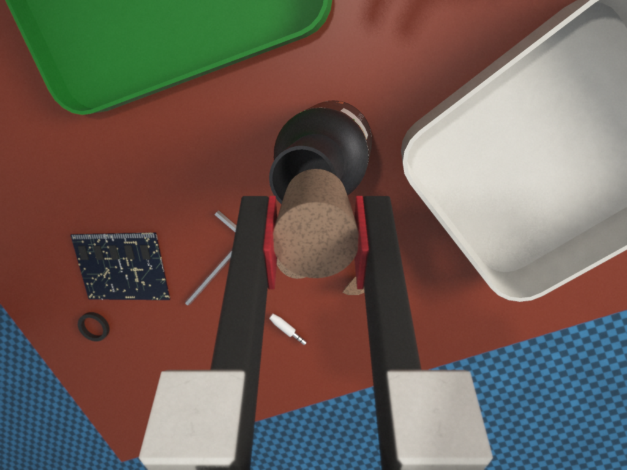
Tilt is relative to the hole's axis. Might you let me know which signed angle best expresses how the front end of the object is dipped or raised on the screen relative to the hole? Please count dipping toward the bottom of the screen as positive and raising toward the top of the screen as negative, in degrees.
-8°
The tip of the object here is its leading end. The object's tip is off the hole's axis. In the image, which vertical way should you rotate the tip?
Down
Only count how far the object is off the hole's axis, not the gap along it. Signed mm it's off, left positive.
-9.1 mm
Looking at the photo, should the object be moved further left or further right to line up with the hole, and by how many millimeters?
Further left, 9.1 mm
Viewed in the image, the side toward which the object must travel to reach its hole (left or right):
Left
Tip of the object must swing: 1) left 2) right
2
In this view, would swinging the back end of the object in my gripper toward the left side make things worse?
No
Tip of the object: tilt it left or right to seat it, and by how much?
Right by 9°
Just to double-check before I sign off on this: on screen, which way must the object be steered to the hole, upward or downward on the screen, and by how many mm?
Upward, 2.0 mm
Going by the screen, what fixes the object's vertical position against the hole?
Bring it higher
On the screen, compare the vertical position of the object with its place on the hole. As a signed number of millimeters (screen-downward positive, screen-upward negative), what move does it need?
-2.0 mm
